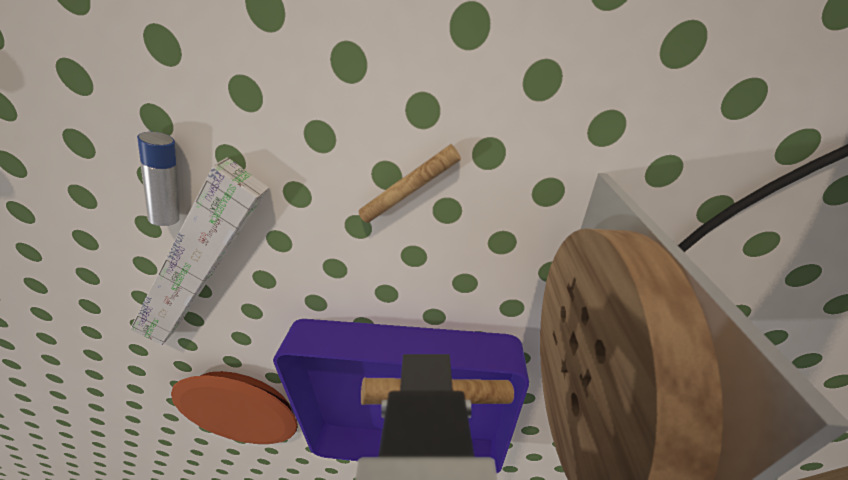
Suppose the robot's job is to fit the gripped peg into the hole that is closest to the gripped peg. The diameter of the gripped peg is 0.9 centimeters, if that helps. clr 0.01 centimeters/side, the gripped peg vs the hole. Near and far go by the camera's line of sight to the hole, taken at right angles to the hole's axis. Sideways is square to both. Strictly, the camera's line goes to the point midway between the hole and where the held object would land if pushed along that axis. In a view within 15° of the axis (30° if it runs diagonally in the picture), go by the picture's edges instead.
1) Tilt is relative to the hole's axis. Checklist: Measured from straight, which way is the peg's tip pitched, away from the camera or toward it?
The tip is pitched 21° away from the camera.
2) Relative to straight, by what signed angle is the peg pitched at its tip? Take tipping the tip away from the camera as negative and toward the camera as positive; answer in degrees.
-21°
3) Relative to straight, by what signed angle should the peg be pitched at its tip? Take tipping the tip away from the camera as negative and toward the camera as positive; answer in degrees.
+21°
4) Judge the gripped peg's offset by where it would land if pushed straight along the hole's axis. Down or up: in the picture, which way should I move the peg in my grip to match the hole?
down
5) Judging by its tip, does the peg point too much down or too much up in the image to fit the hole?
up
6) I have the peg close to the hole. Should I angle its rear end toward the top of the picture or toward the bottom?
Top
